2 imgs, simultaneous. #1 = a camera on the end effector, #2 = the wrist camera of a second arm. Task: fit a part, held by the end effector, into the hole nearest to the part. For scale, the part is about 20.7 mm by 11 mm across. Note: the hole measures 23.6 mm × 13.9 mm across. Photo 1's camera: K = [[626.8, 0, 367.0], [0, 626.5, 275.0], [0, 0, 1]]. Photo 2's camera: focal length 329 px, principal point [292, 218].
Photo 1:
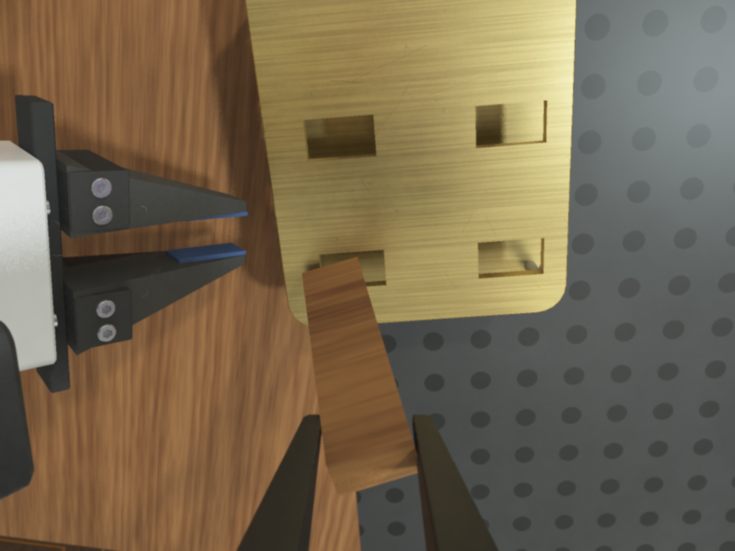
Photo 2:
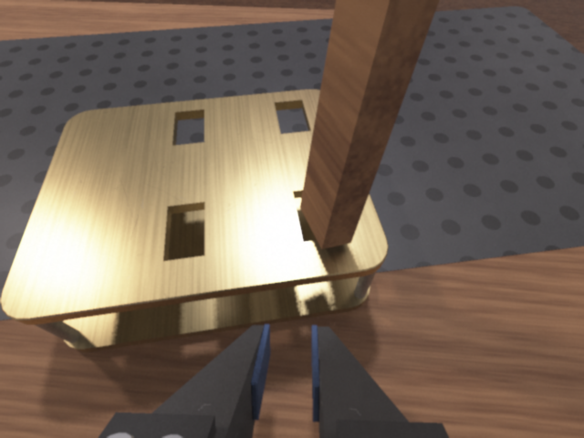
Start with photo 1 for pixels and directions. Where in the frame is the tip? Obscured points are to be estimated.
[333, 277]

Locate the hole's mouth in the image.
[352, 269]

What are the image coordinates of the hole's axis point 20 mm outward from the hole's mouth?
[350, 291]

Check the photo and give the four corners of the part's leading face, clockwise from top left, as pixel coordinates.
[301, 273], [357, 256], [364, 281], [310, 298]

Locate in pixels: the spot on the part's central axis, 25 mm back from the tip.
[341, 314]

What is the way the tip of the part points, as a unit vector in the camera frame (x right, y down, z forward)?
[-0.15, -0.48, 0.87]

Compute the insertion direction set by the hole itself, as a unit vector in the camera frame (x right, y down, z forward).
[0.01, -0.36, 0.93]

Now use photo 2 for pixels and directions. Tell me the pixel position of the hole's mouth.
[315, 212]

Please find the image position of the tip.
[324, 224]

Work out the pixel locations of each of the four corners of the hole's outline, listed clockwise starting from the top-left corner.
[292, 191], [327, 186], [341, 237], [302, 242]

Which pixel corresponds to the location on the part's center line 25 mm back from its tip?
[339, 166]

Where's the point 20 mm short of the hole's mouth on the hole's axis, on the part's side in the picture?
[319, 175]

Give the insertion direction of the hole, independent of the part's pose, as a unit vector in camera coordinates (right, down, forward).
[0.00, 0.58, 0.81]

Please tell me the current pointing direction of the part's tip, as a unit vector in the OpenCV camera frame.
[-0.11, 0.71, 0.70]

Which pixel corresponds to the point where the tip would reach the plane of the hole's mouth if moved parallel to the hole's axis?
[323, 227]

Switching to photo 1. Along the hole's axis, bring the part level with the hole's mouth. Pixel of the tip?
[334, 275]

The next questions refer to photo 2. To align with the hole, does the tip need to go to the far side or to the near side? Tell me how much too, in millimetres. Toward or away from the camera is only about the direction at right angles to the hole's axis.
6.2 mm to the far side

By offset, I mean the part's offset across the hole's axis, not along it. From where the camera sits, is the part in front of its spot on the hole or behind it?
in front

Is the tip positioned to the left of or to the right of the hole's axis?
Right

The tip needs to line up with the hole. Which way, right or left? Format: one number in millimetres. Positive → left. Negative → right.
3.5

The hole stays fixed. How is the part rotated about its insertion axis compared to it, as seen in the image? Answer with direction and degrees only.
counterclockwise 10 degrees

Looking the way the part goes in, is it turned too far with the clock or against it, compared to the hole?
Against it

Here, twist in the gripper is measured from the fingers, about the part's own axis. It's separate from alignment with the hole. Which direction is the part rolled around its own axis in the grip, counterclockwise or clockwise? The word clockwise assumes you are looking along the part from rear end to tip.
Counterclockwise

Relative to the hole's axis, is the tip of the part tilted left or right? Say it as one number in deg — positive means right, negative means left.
-5

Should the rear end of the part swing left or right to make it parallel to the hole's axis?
Left

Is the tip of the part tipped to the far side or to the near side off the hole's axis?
Near side
